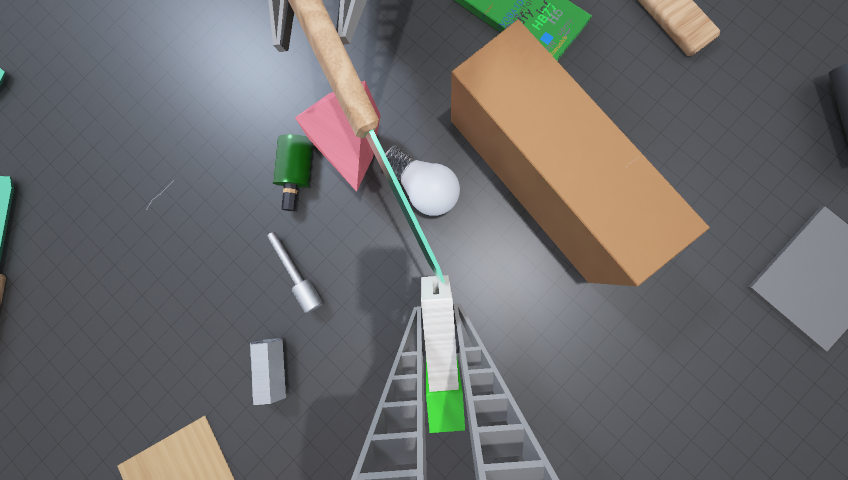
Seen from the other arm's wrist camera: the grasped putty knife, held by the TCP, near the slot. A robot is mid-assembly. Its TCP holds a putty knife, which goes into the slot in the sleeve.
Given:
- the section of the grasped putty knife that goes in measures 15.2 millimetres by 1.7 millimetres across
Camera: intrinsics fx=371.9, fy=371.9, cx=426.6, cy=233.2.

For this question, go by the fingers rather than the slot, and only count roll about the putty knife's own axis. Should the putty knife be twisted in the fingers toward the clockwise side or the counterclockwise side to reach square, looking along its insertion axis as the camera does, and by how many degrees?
the clockwise side, 30 degrees
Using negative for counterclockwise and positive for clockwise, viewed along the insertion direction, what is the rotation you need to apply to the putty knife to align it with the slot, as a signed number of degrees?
+15°
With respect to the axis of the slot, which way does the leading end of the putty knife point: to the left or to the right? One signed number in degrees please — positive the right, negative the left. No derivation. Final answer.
21
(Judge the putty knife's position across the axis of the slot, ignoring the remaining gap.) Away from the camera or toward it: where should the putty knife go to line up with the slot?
Toward it
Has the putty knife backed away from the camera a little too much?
Yes
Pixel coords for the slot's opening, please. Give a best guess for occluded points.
(435,286)
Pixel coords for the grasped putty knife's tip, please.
(441,280)
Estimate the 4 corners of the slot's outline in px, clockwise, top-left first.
(432,280), (438,279), (439,294), (433,294)
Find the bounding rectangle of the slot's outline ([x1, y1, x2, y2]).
[432, 279, 439, 294]
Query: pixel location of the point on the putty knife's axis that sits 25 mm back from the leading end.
(416,230)
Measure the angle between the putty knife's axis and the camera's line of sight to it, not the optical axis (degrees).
70
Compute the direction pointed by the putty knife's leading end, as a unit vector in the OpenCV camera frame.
[0.43, 0.88, 0.21]
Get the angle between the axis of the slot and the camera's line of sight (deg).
67
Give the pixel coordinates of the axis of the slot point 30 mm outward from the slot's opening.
(430,219)
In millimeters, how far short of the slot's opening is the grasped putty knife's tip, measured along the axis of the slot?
2 mm
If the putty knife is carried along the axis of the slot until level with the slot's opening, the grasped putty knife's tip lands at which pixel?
(441,283)
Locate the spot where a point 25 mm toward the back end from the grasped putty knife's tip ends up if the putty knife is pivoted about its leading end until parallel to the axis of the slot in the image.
(436,225)
